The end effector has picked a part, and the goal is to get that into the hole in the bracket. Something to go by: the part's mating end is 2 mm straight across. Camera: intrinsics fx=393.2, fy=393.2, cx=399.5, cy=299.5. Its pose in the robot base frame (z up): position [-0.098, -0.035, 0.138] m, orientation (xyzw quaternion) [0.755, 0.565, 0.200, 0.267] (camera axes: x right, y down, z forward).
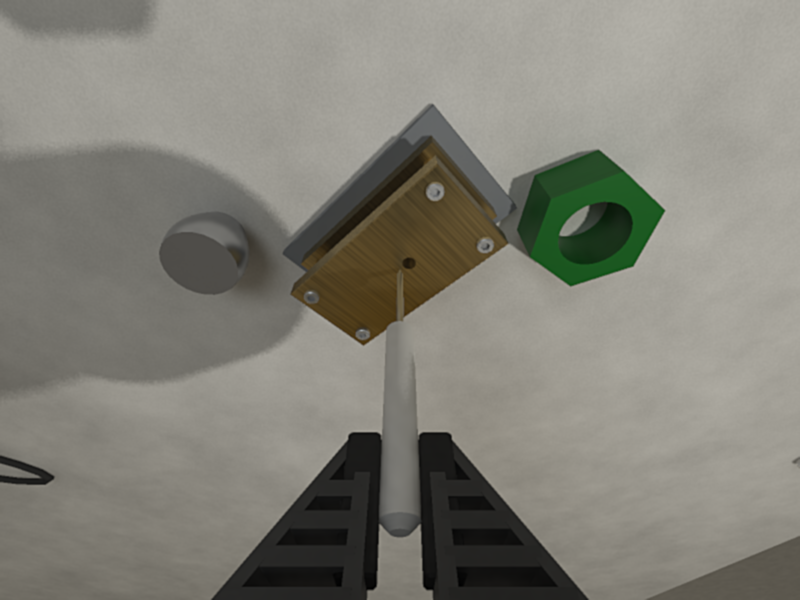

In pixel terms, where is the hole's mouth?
[409, 263]

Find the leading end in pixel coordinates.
[400, 270]

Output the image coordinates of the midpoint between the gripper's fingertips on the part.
[400, 441]

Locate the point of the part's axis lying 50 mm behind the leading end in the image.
[400, 391]

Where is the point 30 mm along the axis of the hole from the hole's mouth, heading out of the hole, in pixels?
[411, 325]

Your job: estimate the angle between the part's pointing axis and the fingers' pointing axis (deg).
0°

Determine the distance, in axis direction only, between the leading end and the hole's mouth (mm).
0.1 mm

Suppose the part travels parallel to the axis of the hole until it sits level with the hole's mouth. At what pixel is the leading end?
[400, 269]

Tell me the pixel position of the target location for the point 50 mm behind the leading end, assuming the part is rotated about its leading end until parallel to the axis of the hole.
[400, 391]

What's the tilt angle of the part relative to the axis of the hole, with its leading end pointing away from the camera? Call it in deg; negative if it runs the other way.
0

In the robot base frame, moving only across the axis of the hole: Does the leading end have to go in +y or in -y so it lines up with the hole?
+y

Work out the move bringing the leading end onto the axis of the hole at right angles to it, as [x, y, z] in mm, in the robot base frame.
[-1.6, 3.6, 0.0]

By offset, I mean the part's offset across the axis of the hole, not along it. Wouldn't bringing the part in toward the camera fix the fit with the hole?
Yes

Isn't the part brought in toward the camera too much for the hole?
No

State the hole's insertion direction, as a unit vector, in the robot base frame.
[0.00, 0.00, -1.00]
